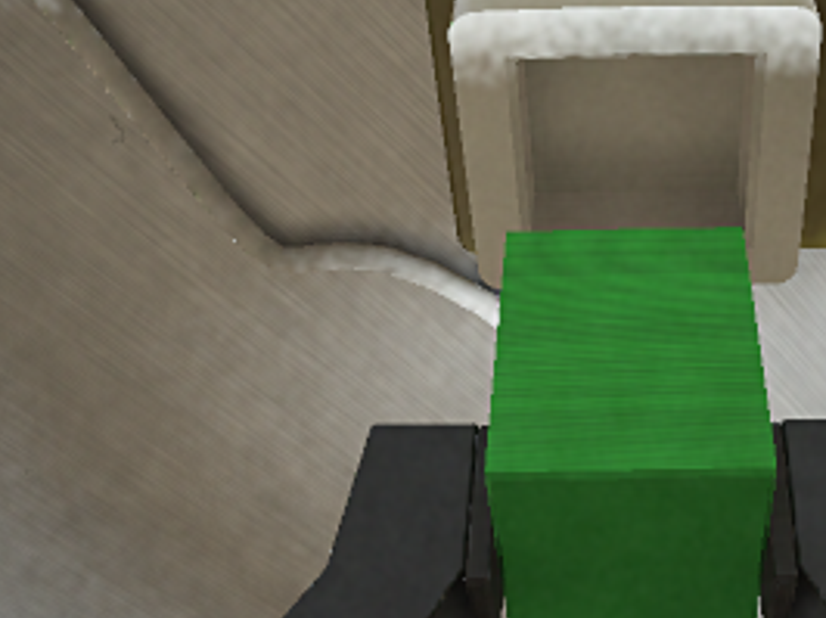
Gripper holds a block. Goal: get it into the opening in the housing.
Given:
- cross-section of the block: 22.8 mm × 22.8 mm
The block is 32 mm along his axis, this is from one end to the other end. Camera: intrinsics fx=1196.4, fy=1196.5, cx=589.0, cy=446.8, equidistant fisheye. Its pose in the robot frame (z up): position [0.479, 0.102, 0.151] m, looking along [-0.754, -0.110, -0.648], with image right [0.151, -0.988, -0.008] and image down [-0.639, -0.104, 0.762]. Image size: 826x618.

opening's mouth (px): (637,158)
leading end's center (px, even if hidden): (625,314)
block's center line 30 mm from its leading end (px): (631,545)
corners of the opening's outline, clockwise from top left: (515,64), (756,60), (744,243), (531,247)
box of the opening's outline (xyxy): [515, 60, 756, 247]
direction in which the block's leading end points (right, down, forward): [0.00, -0.74, 0.68]
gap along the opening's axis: 24 mm
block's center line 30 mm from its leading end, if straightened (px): (630,553)
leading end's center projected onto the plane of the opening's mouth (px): (623,177)

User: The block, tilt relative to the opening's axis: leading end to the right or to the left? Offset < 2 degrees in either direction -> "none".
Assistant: none

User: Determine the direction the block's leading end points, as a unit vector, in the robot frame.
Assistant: [-0.04, 0.00, -1.00]

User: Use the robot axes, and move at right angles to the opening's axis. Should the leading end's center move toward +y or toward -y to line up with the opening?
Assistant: -y

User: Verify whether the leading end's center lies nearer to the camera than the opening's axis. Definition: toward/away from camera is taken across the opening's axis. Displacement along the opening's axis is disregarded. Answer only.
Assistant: no

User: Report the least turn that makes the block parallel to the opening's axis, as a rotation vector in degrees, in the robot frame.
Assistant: [0, -2, 0]

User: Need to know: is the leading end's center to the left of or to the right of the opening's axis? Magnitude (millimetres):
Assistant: left, 2 mm

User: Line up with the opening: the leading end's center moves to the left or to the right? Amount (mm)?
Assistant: right, 2 mm

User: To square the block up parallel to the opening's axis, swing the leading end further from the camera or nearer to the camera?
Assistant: nearer

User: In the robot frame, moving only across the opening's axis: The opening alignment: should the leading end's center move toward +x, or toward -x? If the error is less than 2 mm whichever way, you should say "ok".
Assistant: +x
